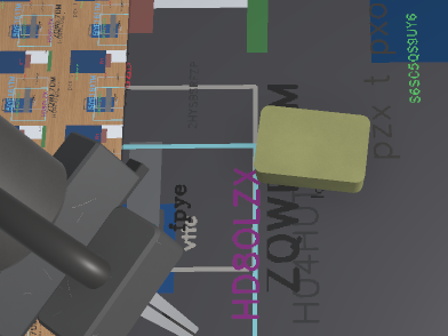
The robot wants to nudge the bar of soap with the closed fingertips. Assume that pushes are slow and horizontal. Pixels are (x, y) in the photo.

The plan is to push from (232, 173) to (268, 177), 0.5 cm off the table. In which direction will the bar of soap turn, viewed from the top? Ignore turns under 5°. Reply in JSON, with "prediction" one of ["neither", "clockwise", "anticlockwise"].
{"prediction": "anticlockwise"}
